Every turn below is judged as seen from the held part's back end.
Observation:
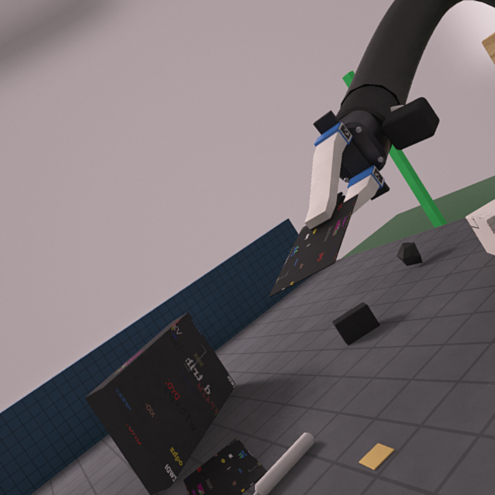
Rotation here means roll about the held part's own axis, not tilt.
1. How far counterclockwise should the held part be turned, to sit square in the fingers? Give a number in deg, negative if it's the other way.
2
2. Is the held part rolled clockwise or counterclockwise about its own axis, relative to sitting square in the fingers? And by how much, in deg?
clockwise, 2 degrees
